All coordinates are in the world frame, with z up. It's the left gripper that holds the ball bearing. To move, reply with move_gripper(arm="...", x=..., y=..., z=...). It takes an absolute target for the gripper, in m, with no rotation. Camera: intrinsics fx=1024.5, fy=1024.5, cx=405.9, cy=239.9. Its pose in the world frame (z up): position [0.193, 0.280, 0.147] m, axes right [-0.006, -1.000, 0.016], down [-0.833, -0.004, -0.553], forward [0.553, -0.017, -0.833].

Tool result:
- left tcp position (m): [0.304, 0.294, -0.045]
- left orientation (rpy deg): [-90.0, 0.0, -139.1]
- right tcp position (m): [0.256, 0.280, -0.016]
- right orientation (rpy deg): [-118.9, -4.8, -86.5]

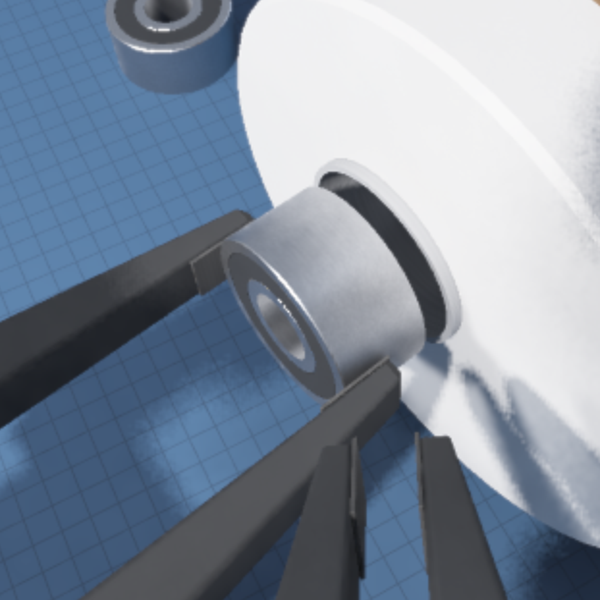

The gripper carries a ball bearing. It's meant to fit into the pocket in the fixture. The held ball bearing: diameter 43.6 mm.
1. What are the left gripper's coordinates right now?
[0.304, 0.294, -0.045]
